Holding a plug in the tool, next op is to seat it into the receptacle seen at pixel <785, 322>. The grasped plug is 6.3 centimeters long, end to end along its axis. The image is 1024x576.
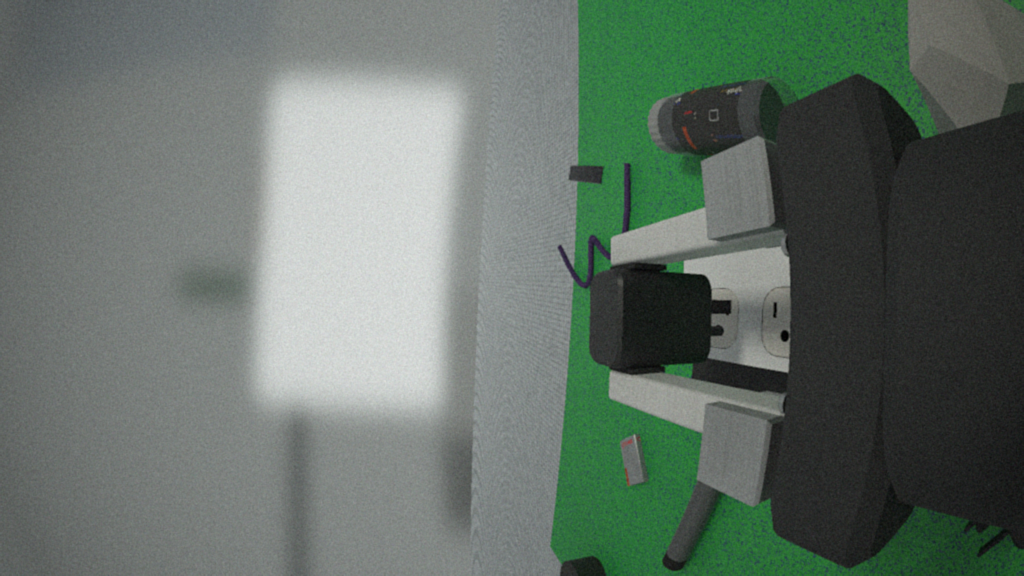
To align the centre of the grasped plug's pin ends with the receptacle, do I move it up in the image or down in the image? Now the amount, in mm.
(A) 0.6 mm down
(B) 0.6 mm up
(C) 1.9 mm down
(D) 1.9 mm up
C
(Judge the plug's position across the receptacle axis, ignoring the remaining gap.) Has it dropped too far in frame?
No
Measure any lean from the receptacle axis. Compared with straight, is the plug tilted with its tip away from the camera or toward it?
It's tilted with its tip toward the camera.
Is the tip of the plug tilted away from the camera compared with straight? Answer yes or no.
no
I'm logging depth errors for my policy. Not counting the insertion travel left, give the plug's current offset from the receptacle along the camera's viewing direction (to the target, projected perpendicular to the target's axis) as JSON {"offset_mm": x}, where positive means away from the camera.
{"offset_mm": 29.3}
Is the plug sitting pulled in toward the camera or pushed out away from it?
Pushed out away from the camera, 29.3 mm.
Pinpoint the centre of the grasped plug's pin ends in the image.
(721, 318)
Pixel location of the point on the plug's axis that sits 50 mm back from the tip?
(630, 318)
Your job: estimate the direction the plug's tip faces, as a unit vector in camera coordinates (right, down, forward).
[0.98, 0.04, 0.19]
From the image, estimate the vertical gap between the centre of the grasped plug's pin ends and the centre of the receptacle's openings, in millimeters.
12.1 mm
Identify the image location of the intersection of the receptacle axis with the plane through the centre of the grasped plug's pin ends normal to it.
(769, 322)
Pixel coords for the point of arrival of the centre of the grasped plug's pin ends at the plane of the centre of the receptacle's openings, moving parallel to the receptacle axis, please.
(738, 318)
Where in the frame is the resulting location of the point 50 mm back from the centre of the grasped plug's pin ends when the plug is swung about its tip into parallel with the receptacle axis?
(635, 317)
